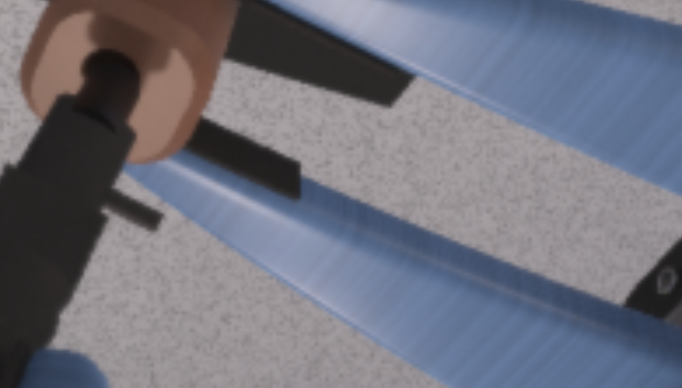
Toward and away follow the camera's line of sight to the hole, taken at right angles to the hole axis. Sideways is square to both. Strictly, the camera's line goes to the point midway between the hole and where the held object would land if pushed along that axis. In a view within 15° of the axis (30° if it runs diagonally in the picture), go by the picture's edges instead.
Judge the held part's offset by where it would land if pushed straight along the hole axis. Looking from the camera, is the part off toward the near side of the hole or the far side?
Far side

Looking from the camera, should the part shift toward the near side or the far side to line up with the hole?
Near side

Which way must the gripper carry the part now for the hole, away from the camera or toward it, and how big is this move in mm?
Toward the camera, 1 mm.

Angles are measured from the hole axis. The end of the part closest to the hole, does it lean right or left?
It leans right.

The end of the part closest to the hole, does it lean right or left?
It leans right.

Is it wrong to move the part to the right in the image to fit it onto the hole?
Yes

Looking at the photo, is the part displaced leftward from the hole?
No

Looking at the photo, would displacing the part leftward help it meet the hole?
Yes
